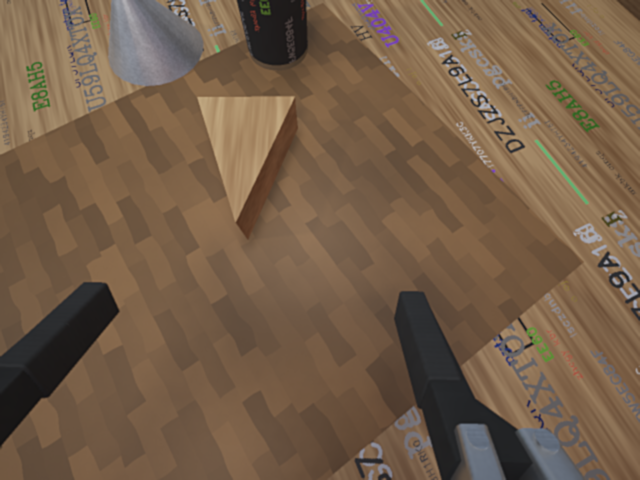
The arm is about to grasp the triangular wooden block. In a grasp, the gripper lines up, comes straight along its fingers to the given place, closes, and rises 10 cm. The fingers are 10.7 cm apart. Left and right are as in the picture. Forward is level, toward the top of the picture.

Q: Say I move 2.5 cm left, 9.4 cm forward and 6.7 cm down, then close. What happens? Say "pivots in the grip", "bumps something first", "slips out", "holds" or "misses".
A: holds

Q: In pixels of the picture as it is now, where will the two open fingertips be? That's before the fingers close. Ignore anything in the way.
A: (171, 174) and (324, 178)

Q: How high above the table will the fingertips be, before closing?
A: 1.5 cm

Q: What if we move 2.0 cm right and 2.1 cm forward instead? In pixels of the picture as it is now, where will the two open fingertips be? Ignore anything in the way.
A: (176, 244) and (441, 251)

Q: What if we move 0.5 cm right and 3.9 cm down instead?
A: (174, 307) and (386, 313)

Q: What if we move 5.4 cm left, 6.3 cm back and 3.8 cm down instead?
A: (15, 456) and (262, 464)

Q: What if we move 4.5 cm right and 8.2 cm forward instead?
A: (248, 121) and (476, 127)
